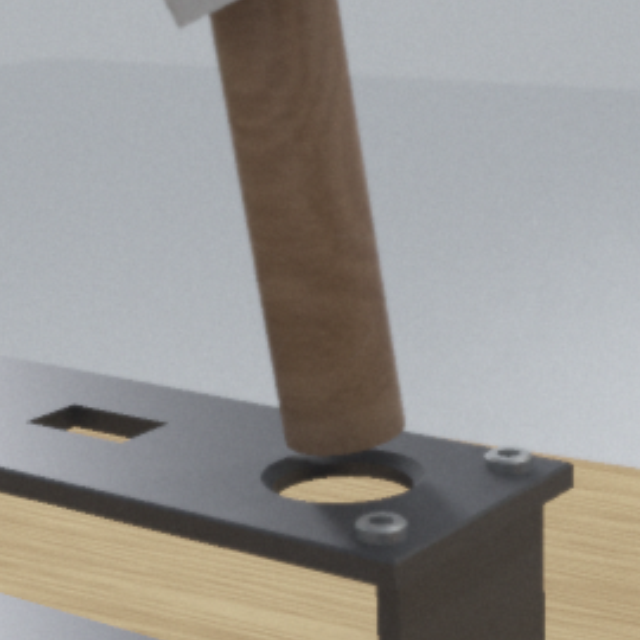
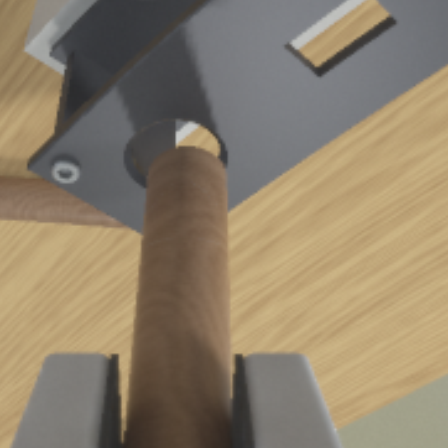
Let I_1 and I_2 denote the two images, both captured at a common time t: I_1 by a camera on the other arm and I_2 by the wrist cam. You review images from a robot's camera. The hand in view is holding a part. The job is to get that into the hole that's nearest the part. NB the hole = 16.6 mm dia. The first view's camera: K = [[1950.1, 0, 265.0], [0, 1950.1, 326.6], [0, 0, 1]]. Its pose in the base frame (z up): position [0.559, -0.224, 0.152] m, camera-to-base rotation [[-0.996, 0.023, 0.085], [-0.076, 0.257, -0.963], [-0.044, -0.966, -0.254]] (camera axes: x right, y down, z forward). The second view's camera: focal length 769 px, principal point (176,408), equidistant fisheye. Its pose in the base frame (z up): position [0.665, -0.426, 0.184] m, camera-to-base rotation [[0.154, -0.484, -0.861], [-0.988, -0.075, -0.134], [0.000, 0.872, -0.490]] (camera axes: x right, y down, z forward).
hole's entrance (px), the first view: (342,474)
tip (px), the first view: (345,432)
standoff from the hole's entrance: 4.5 mm
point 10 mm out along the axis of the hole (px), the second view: (175,196)
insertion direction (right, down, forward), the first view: [0.04, 0.97, 0.25]
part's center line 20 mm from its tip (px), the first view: (318,270)
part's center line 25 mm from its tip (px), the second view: (184,270)
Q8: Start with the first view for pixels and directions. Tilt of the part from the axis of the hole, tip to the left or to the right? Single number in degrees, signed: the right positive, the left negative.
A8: 7
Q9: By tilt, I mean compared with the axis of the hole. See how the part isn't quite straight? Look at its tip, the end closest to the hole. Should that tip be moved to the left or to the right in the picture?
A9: Left
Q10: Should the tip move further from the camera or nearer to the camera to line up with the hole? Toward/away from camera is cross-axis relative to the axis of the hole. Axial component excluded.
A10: nearer
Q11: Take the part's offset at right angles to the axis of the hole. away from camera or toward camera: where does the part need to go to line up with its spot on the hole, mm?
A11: toward camera, 2.2 mm
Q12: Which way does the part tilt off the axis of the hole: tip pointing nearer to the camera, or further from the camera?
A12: further
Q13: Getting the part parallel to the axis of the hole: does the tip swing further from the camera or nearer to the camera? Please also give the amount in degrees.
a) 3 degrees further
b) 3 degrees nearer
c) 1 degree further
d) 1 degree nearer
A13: b
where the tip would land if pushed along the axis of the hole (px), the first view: (346,468)
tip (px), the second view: (187,178)
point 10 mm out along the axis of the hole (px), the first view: (339,392)
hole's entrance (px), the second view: (175,159)
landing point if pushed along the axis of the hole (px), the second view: (187,161)
